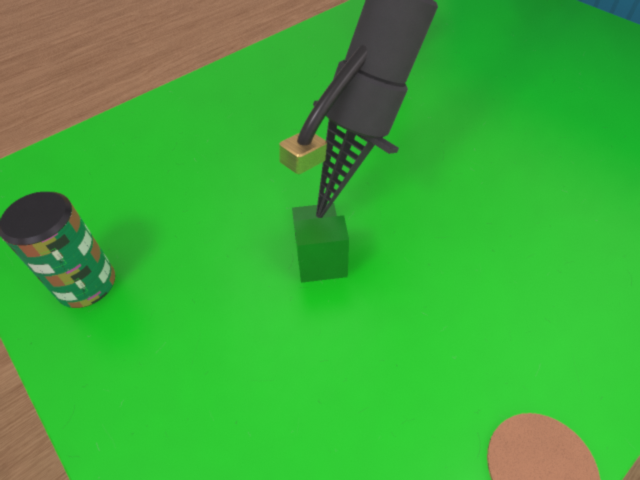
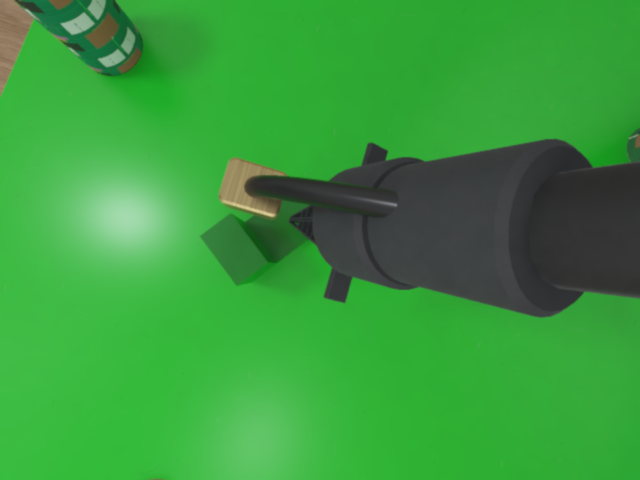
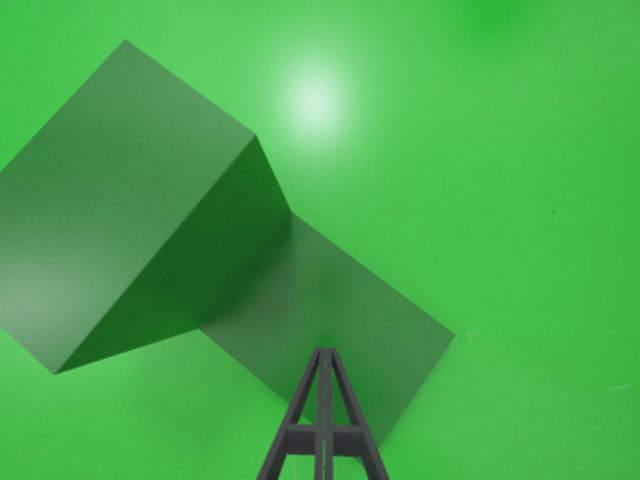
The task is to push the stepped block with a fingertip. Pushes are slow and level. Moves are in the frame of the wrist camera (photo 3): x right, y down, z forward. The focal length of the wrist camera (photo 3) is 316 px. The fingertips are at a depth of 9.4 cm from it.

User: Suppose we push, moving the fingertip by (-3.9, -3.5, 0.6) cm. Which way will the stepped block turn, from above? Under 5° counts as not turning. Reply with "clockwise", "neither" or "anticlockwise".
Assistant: neither

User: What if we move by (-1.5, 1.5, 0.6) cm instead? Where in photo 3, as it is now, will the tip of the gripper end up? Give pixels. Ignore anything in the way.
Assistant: (279, 394)

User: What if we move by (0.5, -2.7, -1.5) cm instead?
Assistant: (348, 266)

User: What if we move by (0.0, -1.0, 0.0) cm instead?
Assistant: (325, 321)
